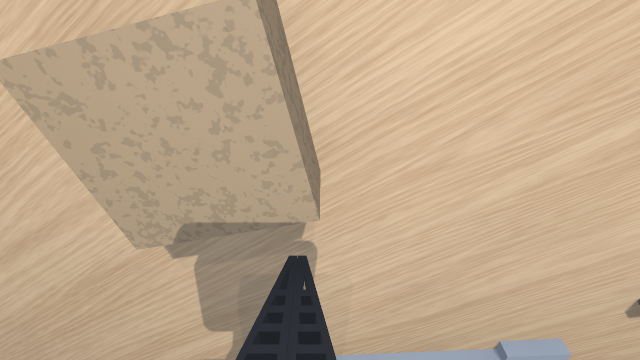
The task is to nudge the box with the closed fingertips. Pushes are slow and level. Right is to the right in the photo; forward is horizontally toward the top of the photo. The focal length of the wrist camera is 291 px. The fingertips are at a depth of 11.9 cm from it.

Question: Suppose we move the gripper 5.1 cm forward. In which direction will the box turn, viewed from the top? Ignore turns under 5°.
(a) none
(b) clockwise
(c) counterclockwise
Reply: c

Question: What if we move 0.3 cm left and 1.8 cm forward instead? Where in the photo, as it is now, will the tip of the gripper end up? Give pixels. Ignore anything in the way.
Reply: (287, 229)

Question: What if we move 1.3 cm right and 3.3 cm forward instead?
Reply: (332, 196)

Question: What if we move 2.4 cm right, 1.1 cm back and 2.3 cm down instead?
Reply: (350, 240)
